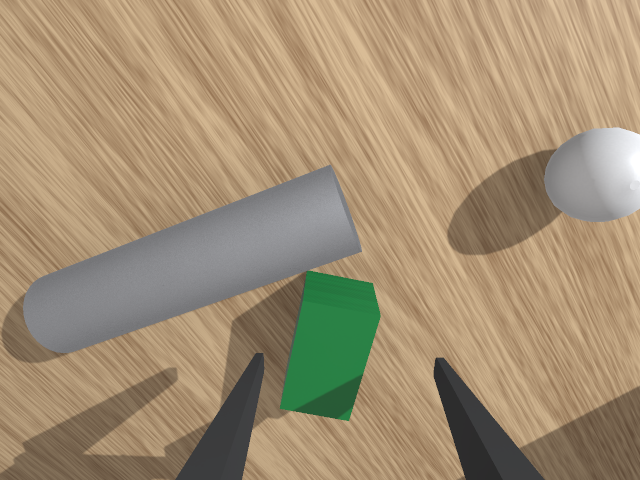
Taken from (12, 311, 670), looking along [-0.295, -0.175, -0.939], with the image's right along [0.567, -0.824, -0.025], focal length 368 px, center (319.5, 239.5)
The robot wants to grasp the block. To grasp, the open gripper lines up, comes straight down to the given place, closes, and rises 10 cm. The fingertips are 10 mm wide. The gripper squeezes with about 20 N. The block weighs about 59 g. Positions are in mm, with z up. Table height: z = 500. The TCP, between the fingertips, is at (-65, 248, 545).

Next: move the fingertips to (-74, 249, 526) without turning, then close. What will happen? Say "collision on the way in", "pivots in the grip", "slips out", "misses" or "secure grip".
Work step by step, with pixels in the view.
Open fingertips: (258, 346) and (408, 350)
Their height above the table: 26 mm
Way in: clear.
The fingers overlap it by 5 mm from their tips.
Width at the pads: 36 mm
Once gripped, the pads press on it about 10° from head-on.
Weight: about 59 g
Center of mass: (327, 344), 5 mm horizontally from the middle of where it's gripped
The pads can hold that.
Answer: secure grip

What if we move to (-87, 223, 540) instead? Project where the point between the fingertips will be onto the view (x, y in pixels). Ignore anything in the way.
(361, 415)

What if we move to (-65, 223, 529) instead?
(390, 367)

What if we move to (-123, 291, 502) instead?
(216, 345)

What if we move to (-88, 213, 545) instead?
(381, 435)
